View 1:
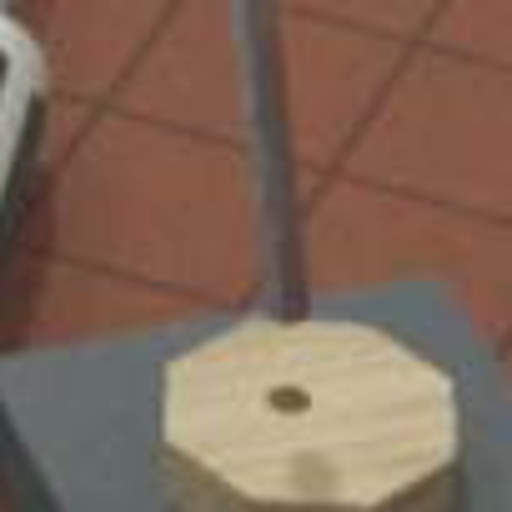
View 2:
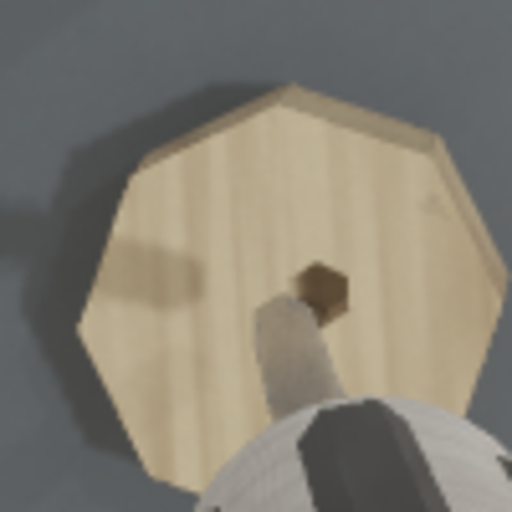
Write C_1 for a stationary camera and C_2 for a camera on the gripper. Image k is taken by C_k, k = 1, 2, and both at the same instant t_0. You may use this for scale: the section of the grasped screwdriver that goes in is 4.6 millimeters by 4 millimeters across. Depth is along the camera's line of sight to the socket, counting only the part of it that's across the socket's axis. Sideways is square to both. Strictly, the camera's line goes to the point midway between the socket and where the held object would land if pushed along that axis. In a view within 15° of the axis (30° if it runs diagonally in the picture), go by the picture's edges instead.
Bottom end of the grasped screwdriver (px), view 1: [291, 316]
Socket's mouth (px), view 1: [289, 399]
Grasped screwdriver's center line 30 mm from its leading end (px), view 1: [259, 54]
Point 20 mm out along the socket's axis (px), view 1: [303, 243]
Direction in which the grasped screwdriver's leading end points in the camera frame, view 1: [0.15, 0.87, 0.46]
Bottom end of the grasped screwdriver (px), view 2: [282, 325]
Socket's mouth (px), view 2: [318, 295]
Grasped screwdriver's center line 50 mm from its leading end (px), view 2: [322, 453]
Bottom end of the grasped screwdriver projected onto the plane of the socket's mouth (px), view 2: [302, 281]
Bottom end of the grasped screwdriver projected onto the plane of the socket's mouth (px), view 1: [282, 408]
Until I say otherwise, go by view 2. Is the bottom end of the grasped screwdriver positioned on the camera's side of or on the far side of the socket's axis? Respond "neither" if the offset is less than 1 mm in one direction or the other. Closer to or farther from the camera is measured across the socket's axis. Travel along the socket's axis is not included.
neither
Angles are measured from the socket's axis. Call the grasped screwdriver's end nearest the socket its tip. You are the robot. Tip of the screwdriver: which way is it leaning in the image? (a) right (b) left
b
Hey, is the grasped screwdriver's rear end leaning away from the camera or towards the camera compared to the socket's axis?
Towards
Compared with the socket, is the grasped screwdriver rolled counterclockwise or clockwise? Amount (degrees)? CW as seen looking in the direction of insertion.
Clockwise, 3.7°
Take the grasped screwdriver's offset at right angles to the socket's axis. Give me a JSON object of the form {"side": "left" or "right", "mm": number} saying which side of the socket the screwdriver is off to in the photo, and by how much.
{"side": "left", "mm": 1.5}
